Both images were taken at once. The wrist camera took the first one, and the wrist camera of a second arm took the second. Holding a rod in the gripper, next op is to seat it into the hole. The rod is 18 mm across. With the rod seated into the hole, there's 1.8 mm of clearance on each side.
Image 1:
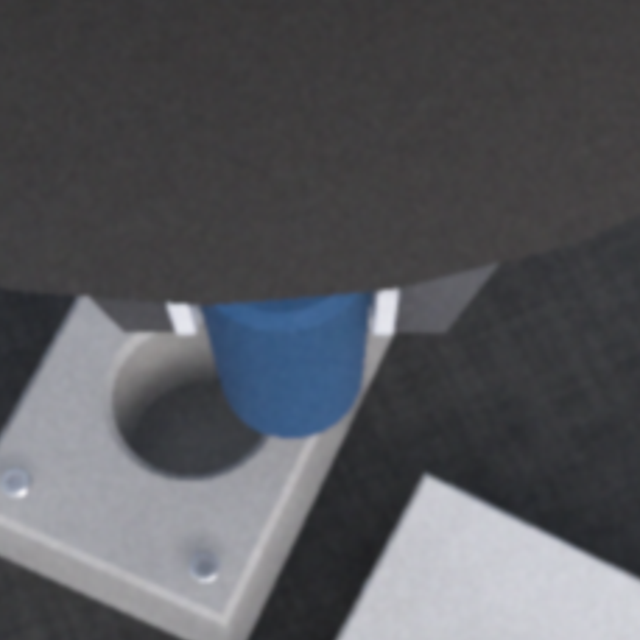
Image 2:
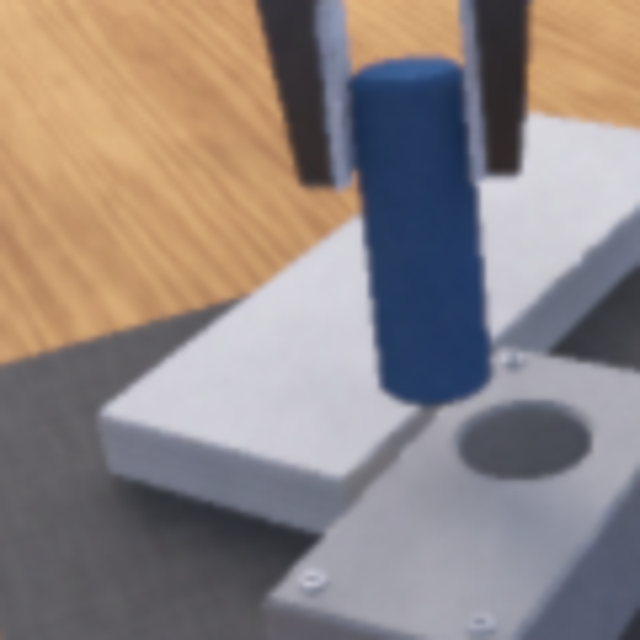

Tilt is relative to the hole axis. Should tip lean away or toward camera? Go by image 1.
toward
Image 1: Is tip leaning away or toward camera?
away
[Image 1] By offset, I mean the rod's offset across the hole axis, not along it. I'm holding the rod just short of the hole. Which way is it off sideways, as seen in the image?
Right.
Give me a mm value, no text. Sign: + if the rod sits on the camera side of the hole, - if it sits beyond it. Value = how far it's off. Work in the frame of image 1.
2.4
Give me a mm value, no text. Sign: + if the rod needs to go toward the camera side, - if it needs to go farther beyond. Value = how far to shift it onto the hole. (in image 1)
-2.4
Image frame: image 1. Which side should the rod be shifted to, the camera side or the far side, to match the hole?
The far side, 2.4 mm.
